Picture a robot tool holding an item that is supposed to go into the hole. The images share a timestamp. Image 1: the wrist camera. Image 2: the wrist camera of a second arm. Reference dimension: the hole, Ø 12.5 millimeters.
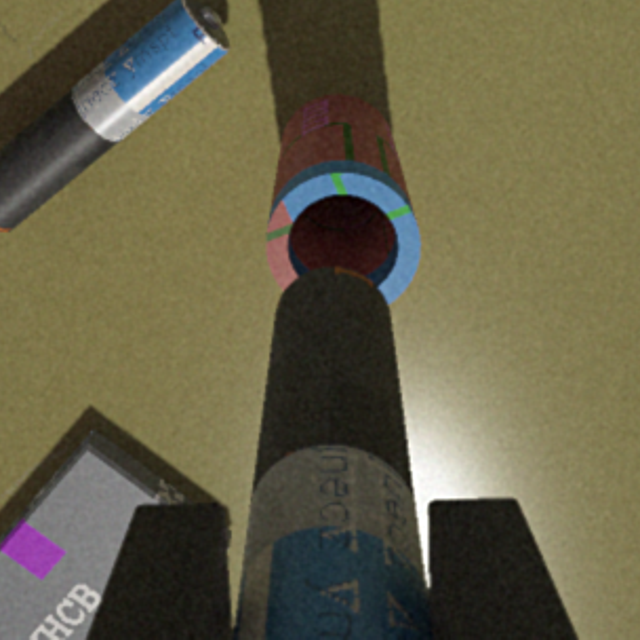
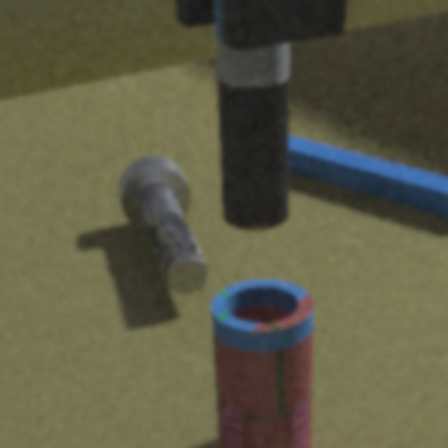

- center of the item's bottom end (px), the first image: (332, 318)
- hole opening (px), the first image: (342, 246)
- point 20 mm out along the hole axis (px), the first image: (348, 353)
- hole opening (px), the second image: (262, 304)
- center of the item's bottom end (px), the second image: (255, 217)
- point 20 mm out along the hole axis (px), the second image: (259, 194)
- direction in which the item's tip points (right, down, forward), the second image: [0.04, 0.83, 0.55]
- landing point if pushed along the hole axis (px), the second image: (258, 309)
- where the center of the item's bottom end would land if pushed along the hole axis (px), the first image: (331, 235)
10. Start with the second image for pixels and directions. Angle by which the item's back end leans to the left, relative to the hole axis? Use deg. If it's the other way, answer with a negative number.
0
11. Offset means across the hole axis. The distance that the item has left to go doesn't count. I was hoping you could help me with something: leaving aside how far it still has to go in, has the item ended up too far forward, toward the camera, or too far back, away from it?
forward
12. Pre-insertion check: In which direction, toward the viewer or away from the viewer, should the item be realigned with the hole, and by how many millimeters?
Away from the viewer, 1.8 mm
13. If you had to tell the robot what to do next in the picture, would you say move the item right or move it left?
I'd say move it right.
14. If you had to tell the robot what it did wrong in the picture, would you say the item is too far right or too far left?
I'd say it's too far left.
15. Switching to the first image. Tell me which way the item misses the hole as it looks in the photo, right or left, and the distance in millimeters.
Left, 1.3 millimeters
